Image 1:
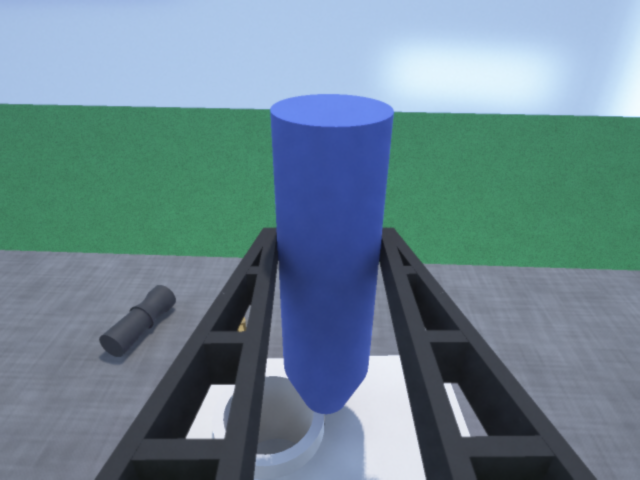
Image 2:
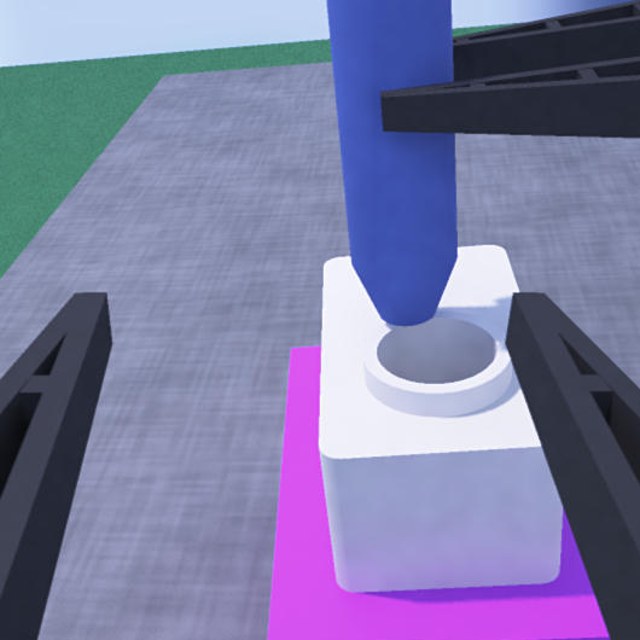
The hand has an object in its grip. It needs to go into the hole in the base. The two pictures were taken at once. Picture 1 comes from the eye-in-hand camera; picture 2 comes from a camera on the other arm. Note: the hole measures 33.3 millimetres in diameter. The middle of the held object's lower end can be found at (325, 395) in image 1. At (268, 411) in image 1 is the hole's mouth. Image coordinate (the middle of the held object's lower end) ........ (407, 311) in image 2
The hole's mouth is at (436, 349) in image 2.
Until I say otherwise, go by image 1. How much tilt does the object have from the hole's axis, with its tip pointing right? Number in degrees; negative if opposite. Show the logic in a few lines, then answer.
Tip at (325, 395)
50 mm back along its center line: (327, 293)
If it were straight, that would be at (327, 293)
The difference has a component of 0.0 px left
At about 3.08 px/mm, that's 0.0 / 3.08 = 0.0 mm
Its rear end leans asin(0.0 / 50) = 0° that way
Answer: 0
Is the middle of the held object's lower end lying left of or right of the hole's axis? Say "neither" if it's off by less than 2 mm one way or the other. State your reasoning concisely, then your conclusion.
Tip at (325, 395), hole at (268, 411)
Gap along the axis ≈ 0.2 mm
Pushed straight in, it lands at (325, 395)
Its miss has a component of 56.9 px right
Scale that way ≈ 2.65 px/mm
Offset = 56.9 / 2.65 = 21.5 mm
Answer: Right
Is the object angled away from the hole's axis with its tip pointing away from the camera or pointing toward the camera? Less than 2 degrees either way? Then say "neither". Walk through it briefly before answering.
If it were straight, the object would be seen about 38° from end-on
It's seen about 38° from end-on
Its rear end leans 38 - 38 = 0°
Answer: neither
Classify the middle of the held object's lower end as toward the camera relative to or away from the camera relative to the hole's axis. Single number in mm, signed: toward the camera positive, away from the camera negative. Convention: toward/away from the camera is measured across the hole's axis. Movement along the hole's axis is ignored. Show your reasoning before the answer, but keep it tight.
Image 1: tip at (325, 395), hole at (268, 411)
Image 2: tip at (407, 311), hole at (436, 349)
Let g be the gap along the axis, d the offset away from image 1's camera, and s the offset to the right in image 1
s ≈ 21.5 mm
In image 1 it looks 3.1 mm out along the axis: 0.6 g + 0.8 d - 0.08 s = 3.1
In image 2 it looks 11.7 mm out along the axis: 0.83 g - 0.05 d + 0.55 s = 11.7
Solving: g = 0.2 mm, d = 5.9 mm
Answer: -5.9
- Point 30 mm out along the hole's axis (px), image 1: (264, 354)
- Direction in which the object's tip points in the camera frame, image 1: [-0.01, 0.85, 0.53]
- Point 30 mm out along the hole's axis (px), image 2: (432, 254)
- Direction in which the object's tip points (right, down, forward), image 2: [0.12, 0.85, 0.52]
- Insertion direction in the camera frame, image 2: [0.12, 0.85, 0.52]
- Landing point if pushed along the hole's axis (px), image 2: (407, 311)
